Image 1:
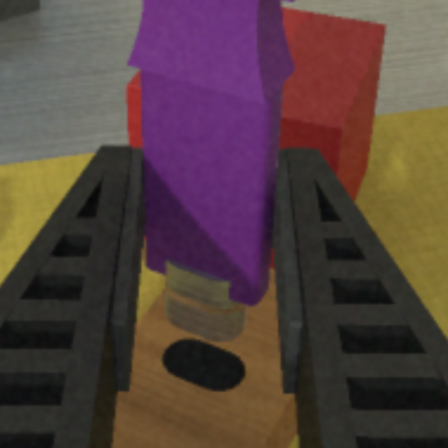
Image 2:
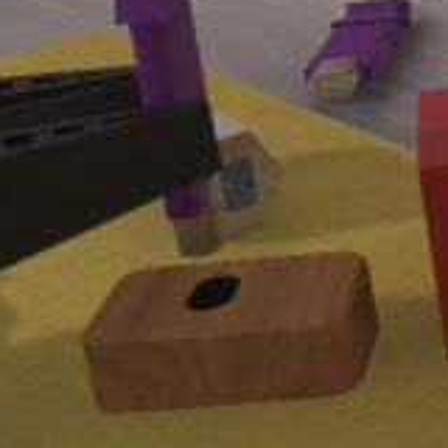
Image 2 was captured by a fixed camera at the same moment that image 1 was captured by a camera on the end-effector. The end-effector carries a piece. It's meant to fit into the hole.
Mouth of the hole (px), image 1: (203, 364)
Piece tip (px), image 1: (205, 318)
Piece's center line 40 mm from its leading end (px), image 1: (211, 60)
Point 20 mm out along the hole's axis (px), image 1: (205, 256)
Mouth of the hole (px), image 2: (213, 292)
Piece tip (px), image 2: (204, 243)
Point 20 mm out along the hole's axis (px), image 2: (189, 176)
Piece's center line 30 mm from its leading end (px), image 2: (169, 63)
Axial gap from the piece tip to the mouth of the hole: 9 mm
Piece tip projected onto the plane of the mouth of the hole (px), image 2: (214, 292)
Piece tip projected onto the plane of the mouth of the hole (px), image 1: (204, 363)
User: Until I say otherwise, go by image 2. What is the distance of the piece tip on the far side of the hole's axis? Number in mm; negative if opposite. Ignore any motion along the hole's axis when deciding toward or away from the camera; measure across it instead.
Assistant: 0
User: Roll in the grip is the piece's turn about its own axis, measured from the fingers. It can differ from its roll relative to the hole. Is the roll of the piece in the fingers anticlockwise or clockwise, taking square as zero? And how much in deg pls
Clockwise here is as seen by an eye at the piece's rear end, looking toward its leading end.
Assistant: Clockwise, 26.6°
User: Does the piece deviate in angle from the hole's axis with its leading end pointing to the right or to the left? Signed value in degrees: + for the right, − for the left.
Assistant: -0.4
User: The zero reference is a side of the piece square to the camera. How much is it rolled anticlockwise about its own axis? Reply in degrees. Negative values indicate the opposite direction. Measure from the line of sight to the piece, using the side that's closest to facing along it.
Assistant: -19.0
